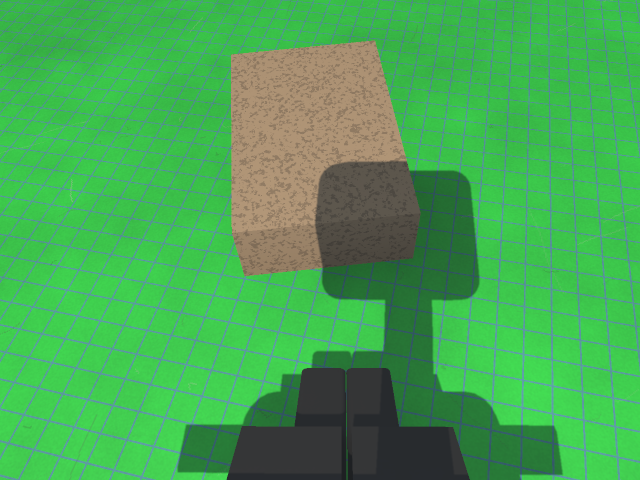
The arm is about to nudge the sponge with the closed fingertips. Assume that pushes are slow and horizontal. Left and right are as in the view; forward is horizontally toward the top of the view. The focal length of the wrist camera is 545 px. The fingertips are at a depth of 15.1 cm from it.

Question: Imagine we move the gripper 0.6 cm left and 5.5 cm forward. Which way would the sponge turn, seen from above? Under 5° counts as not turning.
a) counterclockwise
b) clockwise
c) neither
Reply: c

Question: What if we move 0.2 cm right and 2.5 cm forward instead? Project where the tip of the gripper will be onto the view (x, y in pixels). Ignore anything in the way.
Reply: (350, 300)

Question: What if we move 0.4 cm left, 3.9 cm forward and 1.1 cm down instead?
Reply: (330, 282)

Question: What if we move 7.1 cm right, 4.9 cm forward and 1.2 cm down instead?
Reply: (550, 254)
